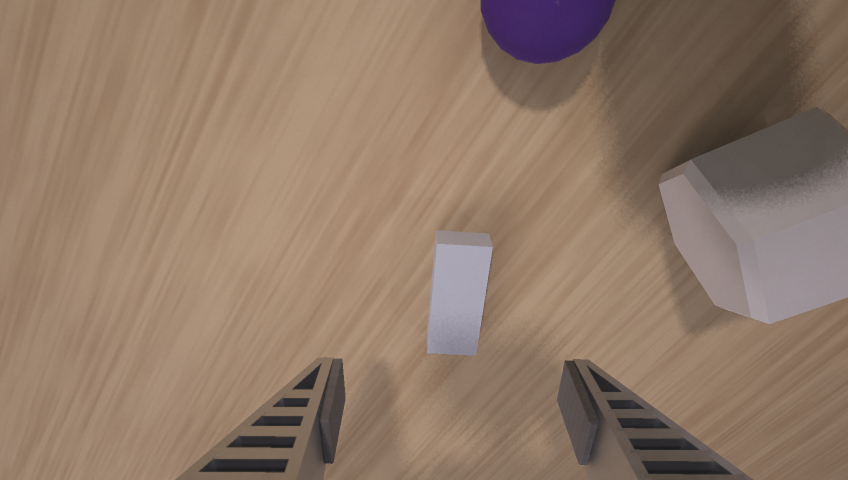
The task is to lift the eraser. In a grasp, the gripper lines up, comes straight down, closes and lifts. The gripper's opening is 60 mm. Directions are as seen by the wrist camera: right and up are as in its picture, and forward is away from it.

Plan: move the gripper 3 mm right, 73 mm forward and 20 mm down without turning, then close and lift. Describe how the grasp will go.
The fingers miss it, and close on air.

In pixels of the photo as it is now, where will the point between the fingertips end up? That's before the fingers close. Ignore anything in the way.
(449, 374)

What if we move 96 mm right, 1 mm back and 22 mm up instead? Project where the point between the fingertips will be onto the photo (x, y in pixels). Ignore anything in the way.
(800, 301)

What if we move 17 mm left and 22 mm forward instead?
(395, 359)
